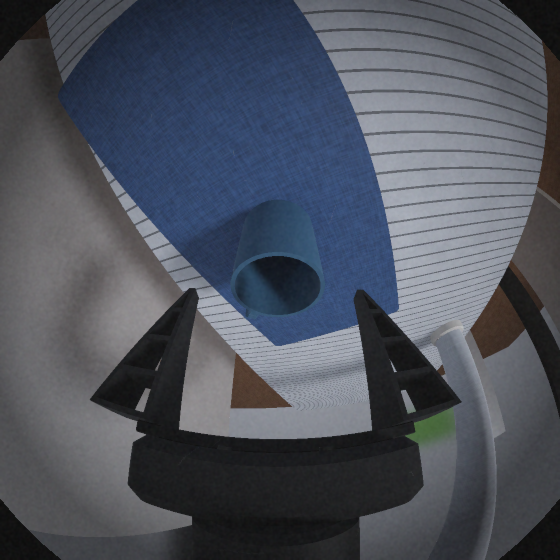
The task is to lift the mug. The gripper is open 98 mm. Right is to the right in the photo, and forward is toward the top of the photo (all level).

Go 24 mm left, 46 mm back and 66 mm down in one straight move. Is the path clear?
No
